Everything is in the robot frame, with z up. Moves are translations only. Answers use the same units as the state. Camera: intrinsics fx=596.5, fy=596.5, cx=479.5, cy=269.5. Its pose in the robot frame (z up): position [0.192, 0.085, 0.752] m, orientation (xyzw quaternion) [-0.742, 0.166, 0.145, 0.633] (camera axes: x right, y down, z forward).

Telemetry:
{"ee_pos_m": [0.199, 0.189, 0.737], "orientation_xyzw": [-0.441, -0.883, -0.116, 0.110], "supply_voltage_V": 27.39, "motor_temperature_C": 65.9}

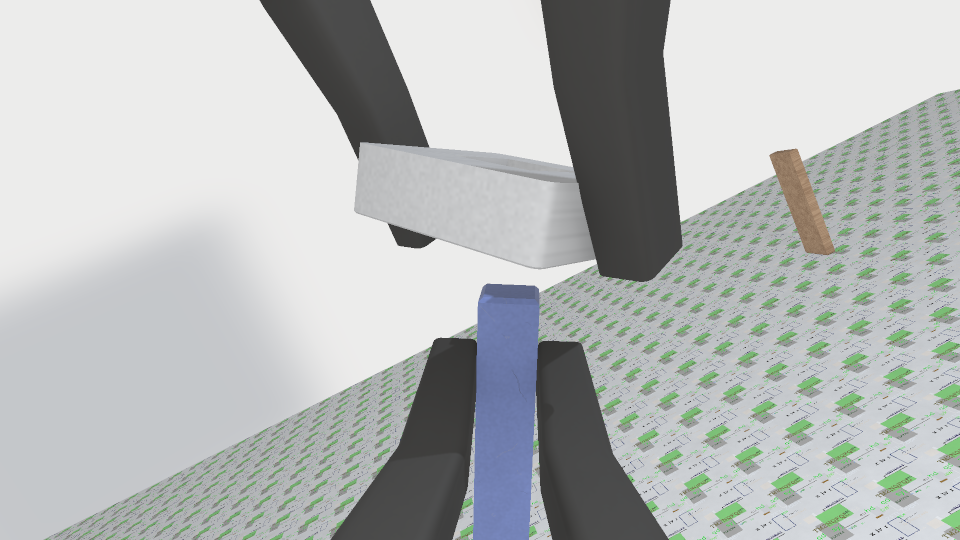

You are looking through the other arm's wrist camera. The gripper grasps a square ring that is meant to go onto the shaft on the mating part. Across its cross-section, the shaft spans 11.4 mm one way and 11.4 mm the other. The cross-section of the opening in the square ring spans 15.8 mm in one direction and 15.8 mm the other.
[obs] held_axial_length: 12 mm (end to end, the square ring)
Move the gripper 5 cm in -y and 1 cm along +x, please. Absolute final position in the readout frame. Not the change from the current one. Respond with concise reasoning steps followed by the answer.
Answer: Now at [0.199, 0.189, 0.737]
Move by [0.010, -0.050, 0.000]
x: 0.199 + 0.010 = 0.209
y: 0.189 - 0.050 = 0.139
z: 0.737 + 0.000 = 0.737
Final answer: [0.209, 0.139, 0.737]
